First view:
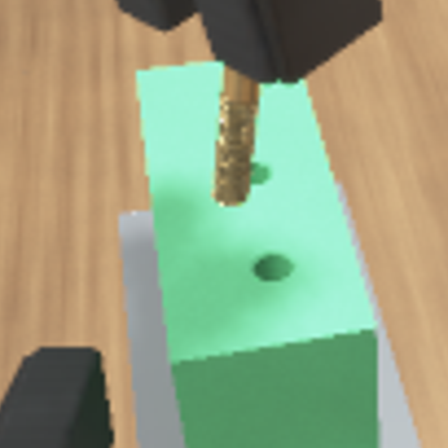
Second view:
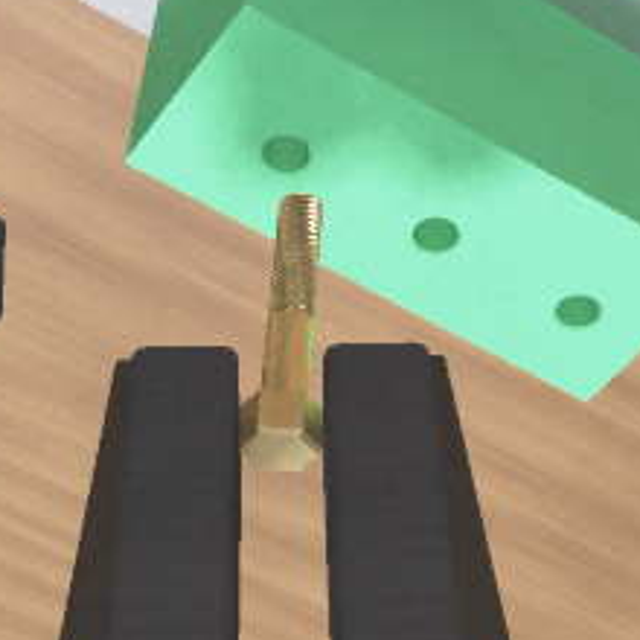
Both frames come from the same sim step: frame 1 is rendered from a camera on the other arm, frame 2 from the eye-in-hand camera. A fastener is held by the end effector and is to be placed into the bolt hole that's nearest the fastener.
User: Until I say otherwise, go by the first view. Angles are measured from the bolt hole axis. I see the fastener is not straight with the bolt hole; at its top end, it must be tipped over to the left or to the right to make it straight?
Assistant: It must be tipped to the left.
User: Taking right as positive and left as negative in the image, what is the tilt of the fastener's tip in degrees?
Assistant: -10°
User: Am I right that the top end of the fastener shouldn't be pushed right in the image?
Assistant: Yes
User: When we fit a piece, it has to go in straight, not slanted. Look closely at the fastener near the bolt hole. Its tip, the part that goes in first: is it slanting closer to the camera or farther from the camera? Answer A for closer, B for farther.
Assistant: A
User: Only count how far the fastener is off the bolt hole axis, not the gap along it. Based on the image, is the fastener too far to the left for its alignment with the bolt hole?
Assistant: Yes
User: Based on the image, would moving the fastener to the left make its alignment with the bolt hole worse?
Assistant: Yes
